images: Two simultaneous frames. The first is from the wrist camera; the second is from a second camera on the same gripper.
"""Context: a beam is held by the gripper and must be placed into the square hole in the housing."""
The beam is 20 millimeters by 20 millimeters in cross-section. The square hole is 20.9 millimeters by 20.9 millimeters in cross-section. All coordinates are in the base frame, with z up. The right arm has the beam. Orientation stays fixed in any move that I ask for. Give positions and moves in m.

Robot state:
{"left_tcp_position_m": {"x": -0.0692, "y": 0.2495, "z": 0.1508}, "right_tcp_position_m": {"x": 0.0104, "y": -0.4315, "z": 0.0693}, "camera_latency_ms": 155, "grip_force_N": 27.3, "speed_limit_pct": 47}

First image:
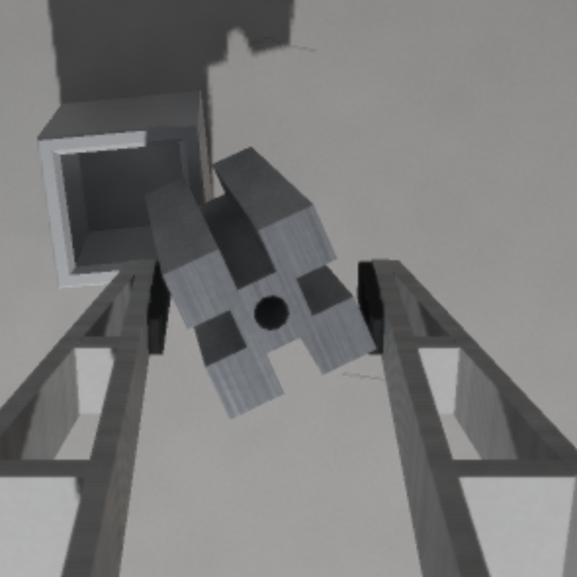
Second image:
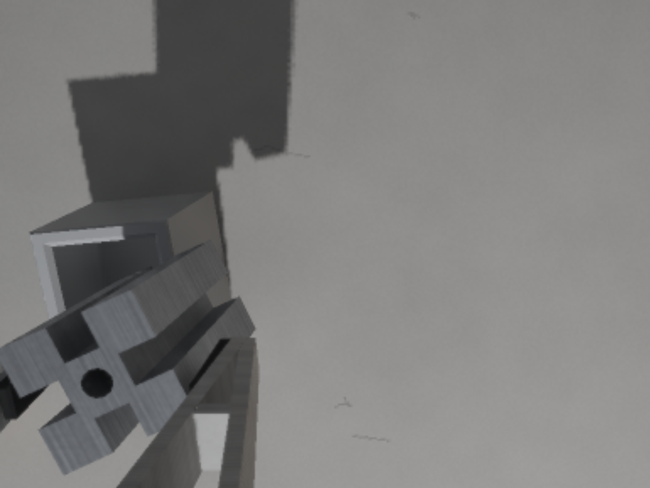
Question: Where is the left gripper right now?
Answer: {"x": -0.0692, "y": 0.2495, "z": 0.1508}
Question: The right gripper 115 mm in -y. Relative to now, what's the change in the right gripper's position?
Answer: {"x": 0.0000, "y": -0.1150, "z": 0.0000}
